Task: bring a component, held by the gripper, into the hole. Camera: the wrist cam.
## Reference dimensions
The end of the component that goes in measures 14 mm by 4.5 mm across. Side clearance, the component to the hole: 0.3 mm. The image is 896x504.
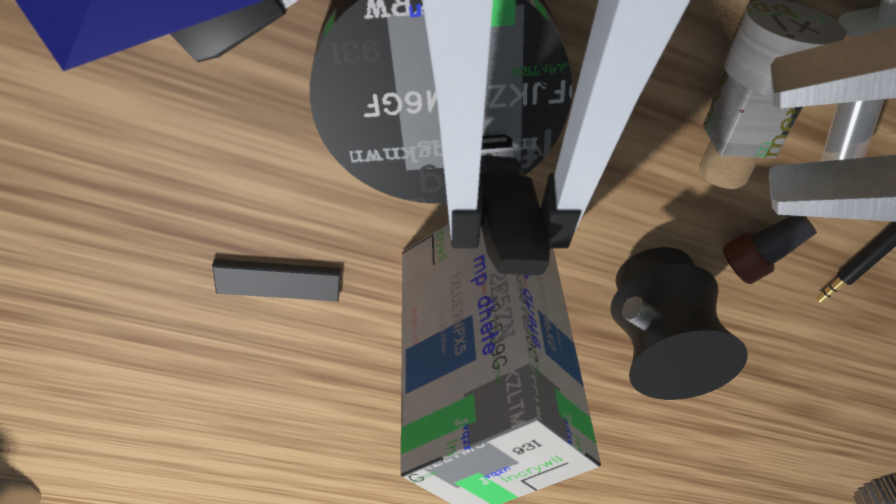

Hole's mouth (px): (488, 142)
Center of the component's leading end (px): (497, 161)
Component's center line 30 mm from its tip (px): (516, 239)
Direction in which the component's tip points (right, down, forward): [-0.13, -0.78, 0.62]
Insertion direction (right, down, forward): [-0.04, -0.70, 0.71]
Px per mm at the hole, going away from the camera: 2.8
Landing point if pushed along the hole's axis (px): (495, 148)
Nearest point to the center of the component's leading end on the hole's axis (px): (489, 154)
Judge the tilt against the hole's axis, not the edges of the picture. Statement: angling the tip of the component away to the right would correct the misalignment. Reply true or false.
true
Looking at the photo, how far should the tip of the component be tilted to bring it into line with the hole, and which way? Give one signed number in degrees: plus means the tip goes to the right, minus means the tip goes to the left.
3.5°
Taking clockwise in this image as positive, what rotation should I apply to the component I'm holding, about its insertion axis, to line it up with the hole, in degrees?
-16.0°
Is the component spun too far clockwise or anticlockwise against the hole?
clockwise
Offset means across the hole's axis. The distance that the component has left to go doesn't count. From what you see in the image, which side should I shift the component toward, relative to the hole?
The left
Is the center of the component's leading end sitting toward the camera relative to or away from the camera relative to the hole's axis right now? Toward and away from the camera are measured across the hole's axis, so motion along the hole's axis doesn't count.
Away
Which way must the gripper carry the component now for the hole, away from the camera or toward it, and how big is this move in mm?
Toward the camera, 2.8 mm.
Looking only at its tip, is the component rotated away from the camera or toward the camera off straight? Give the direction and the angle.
Toward the camera, 7.6°
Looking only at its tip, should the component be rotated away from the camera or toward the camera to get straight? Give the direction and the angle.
Away from the camera, 7.6°
